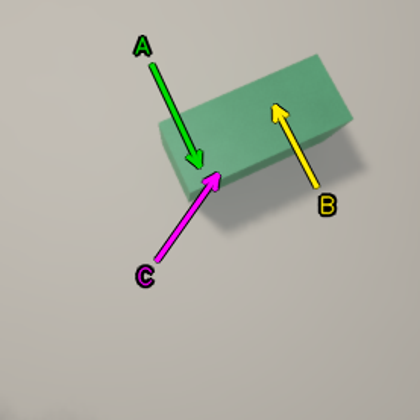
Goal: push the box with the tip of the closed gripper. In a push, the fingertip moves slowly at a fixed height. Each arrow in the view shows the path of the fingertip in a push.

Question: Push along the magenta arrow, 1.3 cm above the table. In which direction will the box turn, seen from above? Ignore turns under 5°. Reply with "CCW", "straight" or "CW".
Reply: CW
